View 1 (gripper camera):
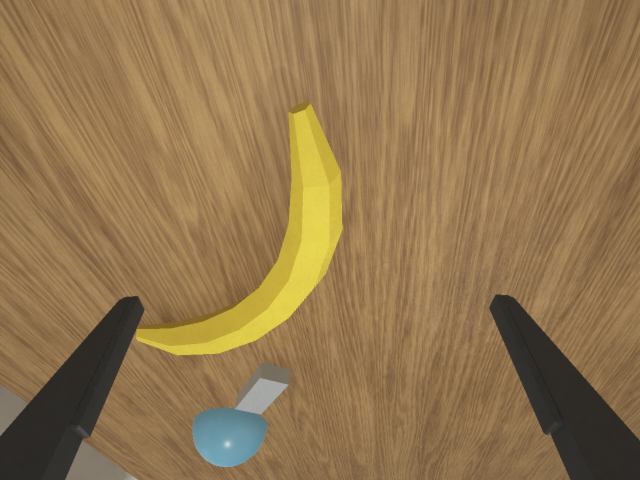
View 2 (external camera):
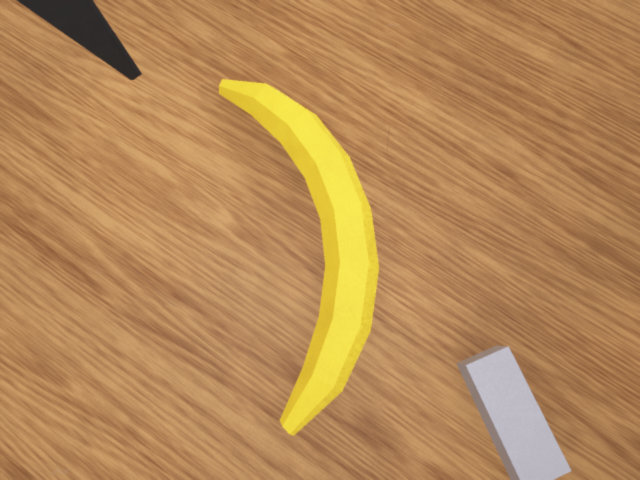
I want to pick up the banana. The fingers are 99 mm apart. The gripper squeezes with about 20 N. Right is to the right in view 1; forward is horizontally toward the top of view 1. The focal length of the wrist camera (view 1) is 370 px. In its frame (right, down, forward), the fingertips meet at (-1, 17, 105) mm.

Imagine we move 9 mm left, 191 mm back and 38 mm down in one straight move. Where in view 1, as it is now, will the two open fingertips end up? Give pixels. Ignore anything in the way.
(235, 432) and (376, 431)

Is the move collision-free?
Yes.
